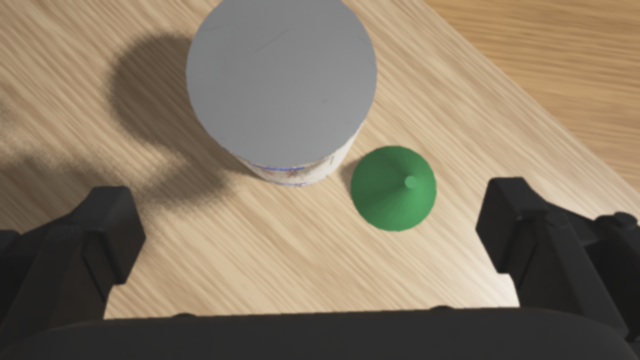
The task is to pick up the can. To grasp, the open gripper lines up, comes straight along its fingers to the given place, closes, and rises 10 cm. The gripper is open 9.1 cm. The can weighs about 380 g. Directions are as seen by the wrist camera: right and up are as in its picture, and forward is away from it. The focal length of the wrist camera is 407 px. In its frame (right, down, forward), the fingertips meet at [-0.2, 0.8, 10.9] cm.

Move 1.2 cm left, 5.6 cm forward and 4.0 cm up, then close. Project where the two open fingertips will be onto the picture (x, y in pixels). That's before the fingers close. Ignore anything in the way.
[171, 103] and [396, 99]

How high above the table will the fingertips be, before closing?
10.2 cm

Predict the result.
It's held firmly, and lifts cleanly.

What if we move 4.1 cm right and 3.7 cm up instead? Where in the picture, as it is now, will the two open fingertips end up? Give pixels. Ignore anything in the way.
[294, 73] and [633, 67]

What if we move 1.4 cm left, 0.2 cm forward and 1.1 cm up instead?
[90, 173] and [428, 166]

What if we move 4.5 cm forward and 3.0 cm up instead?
[192, 122] and [433, 117]

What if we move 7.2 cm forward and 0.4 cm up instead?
[211, 190] and [416, 185]
